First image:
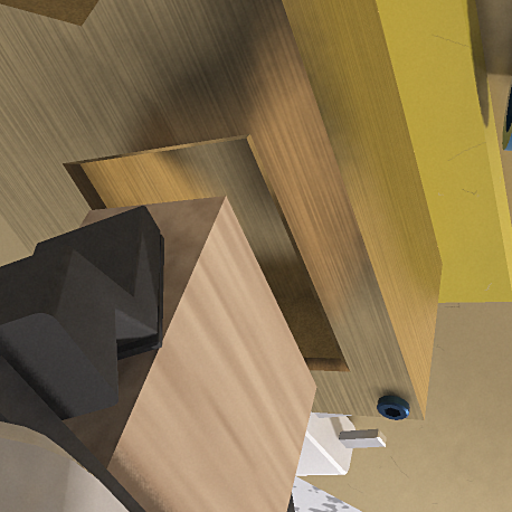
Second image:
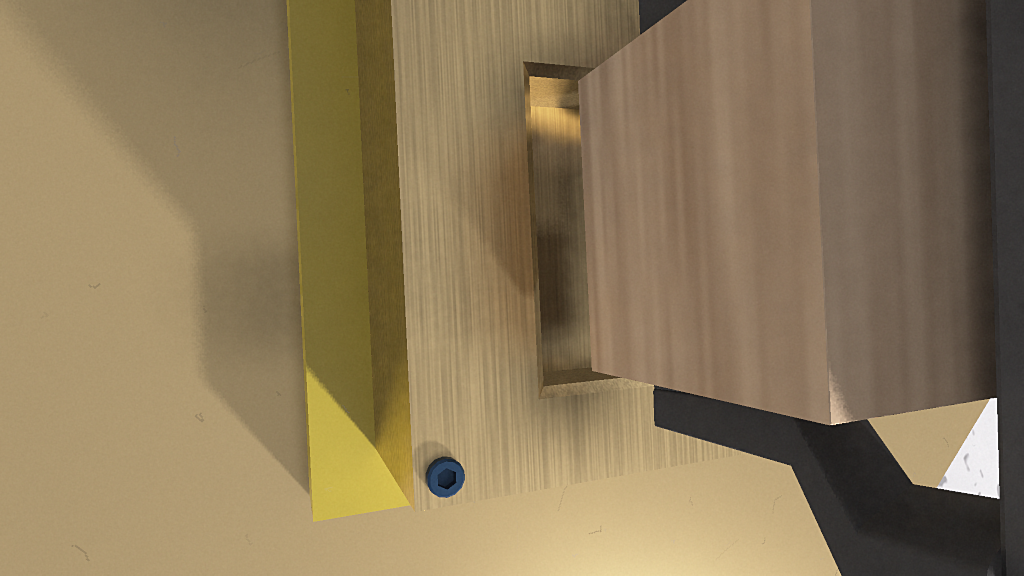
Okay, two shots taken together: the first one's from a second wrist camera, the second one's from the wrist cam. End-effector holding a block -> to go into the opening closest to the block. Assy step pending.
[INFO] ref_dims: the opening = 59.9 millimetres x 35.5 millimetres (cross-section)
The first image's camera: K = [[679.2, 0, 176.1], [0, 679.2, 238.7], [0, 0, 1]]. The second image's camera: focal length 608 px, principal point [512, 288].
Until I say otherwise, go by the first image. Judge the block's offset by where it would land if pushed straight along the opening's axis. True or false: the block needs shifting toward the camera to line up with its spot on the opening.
False
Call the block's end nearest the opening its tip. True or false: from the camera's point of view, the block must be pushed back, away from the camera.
True
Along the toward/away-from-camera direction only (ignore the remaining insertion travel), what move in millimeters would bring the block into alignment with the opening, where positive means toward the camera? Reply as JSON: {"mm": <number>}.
{"mm": -0.8}
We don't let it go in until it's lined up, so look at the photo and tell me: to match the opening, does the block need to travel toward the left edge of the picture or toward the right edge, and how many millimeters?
Toward the left edge, 1.3 mm
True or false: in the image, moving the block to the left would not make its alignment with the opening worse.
True
